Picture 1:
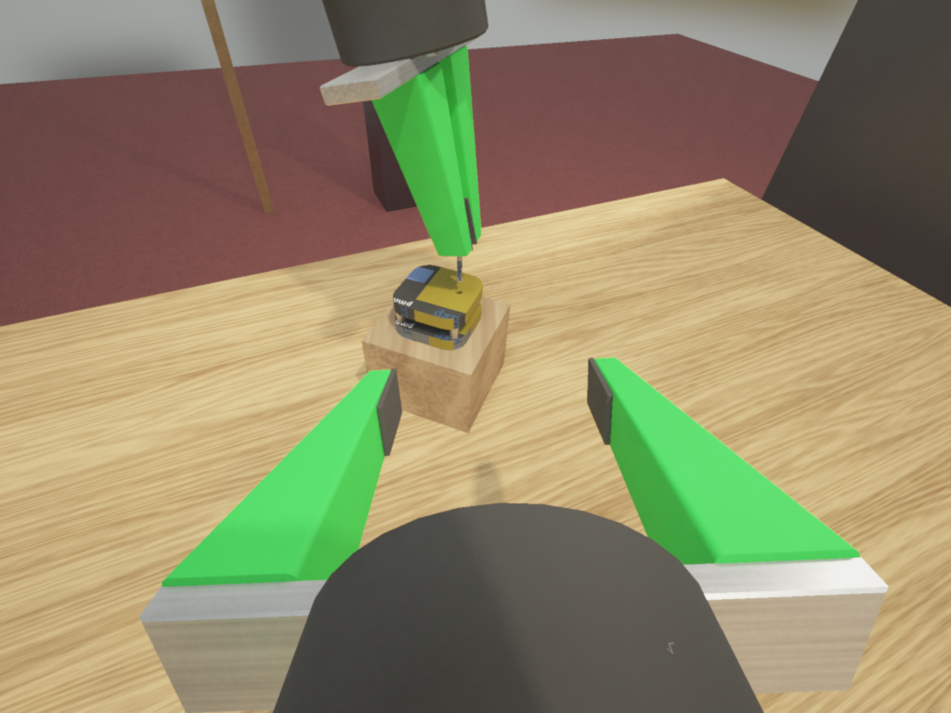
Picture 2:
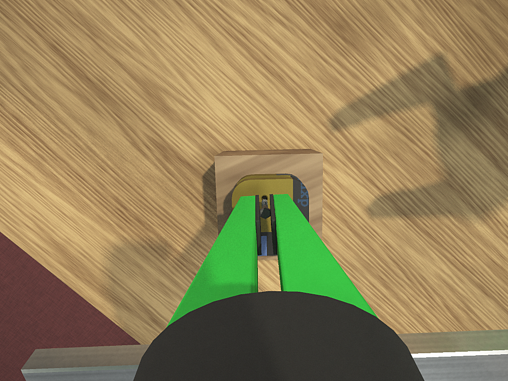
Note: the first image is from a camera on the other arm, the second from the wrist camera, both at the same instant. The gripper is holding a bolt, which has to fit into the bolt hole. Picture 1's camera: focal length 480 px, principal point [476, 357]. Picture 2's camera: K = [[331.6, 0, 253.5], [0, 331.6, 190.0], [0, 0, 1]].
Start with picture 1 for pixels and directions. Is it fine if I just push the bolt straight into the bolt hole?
Yes. It's lined up and straight, so push it straight in.
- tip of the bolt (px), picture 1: [459, 280]
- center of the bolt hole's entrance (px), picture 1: [459, 291]
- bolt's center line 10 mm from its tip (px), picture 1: [459, 264]
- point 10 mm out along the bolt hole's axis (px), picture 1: [459, 276]
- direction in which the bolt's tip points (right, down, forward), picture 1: [-0.04, 0.71, 0.71]
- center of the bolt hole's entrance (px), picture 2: [264, 198]
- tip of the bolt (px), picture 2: [264, 201]
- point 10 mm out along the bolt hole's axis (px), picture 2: [264, 202]
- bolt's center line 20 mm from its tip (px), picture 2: [265, 210]
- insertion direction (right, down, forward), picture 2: [0.02, -0.18, 0.98]
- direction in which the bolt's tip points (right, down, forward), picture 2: [0.02, -0.18, 0.98]
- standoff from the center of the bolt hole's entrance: 7.9 mm
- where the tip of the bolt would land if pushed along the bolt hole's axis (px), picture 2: [264, 198]
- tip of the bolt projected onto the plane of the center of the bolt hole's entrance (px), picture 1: [459, 291]
